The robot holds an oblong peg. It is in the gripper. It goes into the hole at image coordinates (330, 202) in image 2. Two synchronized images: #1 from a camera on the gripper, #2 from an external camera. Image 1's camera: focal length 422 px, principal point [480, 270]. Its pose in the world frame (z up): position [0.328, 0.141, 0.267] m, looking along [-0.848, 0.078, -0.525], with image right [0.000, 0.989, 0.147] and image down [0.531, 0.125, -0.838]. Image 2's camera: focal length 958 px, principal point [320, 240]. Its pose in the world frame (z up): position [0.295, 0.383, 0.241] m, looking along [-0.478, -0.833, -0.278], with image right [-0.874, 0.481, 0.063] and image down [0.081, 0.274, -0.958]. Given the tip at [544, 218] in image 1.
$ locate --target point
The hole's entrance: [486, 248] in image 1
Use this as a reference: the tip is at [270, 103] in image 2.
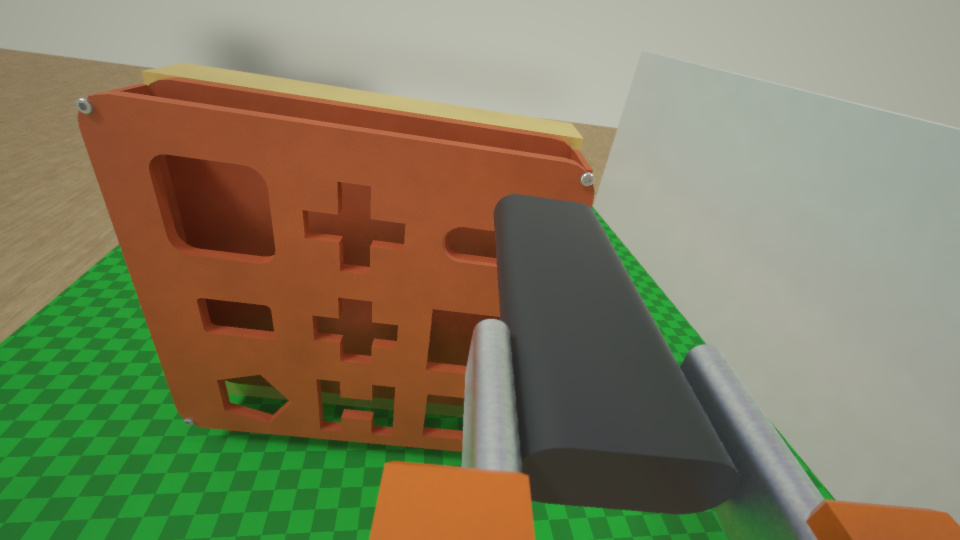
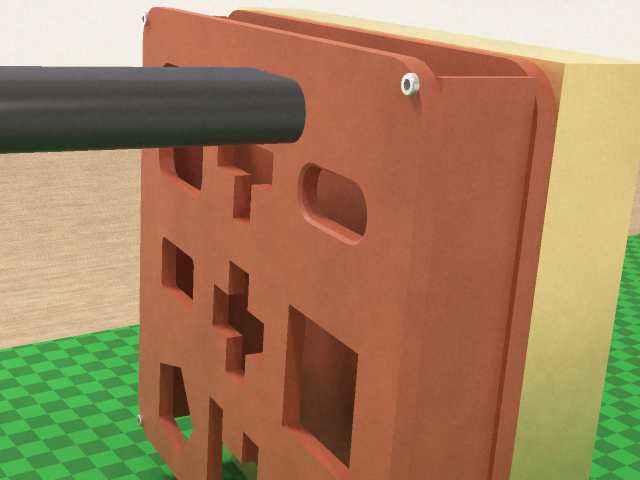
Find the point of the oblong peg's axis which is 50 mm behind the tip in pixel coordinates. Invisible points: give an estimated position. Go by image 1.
[570, 301]
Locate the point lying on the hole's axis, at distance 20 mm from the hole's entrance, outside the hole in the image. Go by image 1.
[487, 272]
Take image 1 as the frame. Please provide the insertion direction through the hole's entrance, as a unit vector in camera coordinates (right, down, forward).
[0.00, -0.53, 0.85]
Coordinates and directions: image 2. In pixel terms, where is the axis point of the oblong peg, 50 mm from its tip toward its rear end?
[65, 106]
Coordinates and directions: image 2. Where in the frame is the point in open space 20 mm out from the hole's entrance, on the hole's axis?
[265, 207]
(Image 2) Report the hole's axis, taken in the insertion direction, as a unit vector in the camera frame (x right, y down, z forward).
[0.87, -0.08, 0.48]
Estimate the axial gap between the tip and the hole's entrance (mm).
28.0 mm
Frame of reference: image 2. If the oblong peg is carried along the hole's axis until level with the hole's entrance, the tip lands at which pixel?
[367, 102]
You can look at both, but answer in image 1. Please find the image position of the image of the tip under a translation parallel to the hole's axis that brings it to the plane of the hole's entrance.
[535, 189]
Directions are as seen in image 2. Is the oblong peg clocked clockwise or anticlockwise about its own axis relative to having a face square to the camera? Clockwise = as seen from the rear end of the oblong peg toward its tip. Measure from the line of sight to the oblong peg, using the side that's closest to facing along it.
clockwise
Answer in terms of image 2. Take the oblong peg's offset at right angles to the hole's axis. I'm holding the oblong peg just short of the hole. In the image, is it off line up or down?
up
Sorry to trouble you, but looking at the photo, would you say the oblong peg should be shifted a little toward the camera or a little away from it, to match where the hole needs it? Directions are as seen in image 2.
away
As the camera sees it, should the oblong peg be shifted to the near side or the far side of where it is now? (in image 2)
the far side
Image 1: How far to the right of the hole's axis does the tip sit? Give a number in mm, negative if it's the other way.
24.4
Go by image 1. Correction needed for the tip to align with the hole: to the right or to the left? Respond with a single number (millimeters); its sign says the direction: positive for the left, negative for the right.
24.4
